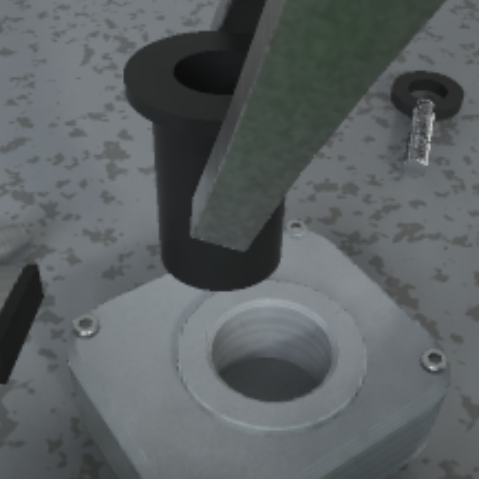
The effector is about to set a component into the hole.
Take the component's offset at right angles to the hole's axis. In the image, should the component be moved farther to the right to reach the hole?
Yes

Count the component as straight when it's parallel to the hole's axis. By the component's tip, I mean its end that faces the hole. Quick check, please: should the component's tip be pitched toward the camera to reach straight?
No

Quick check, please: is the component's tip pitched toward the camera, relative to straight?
Yes
